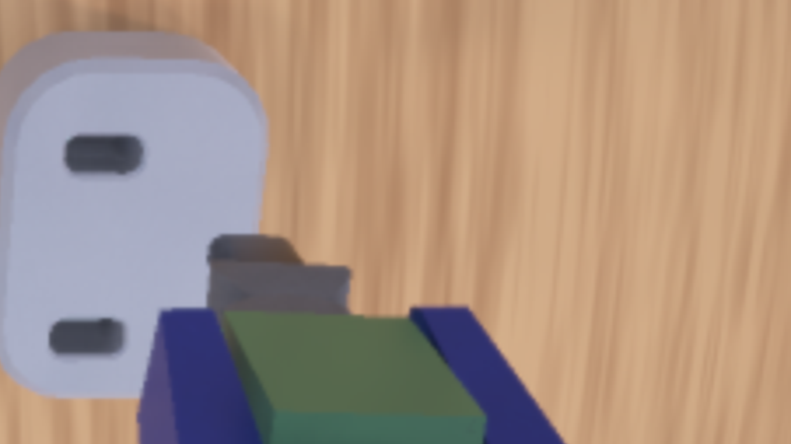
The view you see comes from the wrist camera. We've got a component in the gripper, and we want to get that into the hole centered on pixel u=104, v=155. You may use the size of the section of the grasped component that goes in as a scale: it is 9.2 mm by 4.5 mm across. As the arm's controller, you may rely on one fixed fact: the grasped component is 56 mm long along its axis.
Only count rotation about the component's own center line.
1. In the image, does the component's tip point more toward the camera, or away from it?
Away
